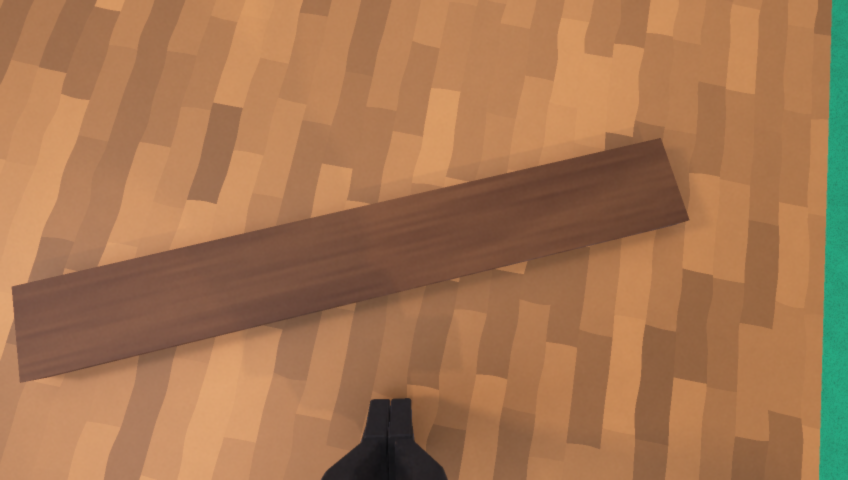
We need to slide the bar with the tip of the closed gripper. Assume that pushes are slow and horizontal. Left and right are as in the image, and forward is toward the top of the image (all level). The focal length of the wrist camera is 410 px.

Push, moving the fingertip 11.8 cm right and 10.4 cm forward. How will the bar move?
It slides, and turns counterclockwise by about 10° (seen from above).
